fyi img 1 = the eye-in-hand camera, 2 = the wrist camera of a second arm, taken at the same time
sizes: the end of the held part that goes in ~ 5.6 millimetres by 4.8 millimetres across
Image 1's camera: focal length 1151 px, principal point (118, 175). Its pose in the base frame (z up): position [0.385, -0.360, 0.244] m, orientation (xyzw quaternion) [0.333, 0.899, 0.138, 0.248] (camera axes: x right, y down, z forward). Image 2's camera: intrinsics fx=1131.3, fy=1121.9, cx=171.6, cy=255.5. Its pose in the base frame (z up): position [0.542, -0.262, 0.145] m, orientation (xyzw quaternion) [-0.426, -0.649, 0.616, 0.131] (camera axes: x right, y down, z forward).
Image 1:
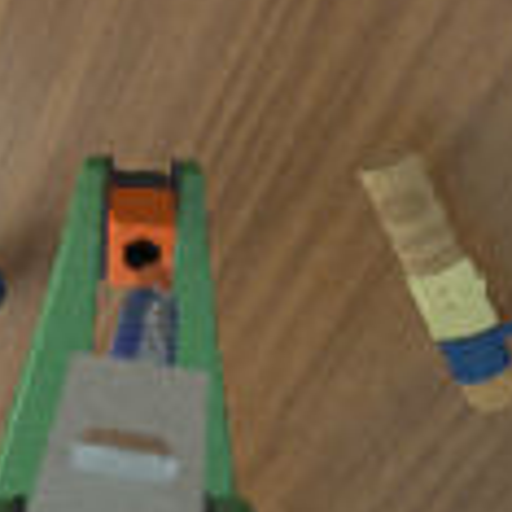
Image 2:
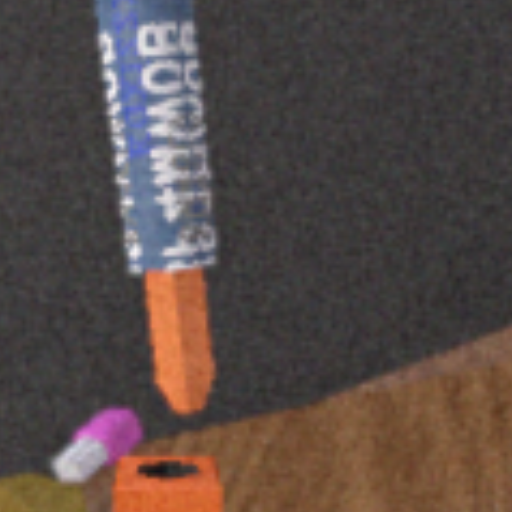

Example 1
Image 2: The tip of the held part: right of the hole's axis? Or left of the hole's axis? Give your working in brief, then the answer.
Leading end at (189, 408), hole at (167, 469)
Gap along the axis ≈ 5.6 mm
Pushed straight in, it lands at (189, 469)
Its miss has a component of 21.7 px right
Scale that way ≈ 11.16 px/mm
Offset = 21.7 / 11.16 = 1.9 mm
Answer: right

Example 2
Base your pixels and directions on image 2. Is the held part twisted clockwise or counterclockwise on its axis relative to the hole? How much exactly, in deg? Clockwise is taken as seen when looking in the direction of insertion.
Hard to tell from this view: somewhere between 13 degrees clockwise and 16 degrees counterclockwise. A closer look or another angle would help.

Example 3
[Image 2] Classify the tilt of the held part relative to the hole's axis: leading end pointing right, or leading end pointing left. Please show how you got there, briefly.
Leading end at (189, 408)
30 mm back along its center line: (151, 73)
If it were straight, that would be at (188, 71)
The difference has a component of 36.8 px left
At about 11.54 px/mm, that's 36.8 / 11.54 = 3.2 mm
Its rear end leans asin(3.2 / 30) = 6° that way, so its leading end points right
Answer: right
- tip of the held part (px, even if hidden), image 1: (156, 272)
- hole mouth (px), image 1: (141, 255)
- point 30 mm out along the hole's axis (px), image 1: (148, 358)
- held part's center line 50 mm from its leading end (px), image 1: (122, 482)
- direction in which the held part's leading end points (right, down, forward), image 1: [0.10, -0.34, 0.93]
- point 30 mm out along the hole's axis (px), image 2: (166, 135)
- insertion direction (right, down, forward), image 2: [0.00, 1.00, 0.09]
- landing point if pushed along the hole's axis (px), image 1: (155, 256)

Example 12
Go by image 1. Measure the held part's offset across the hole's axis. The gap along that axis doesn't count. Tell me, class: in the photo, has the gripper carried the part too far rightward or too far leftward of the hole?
It has carried it too far rightward.

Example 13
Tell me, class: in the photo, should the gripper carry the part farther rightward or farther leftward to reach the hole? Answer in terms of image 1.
It should carry it farther leftward.
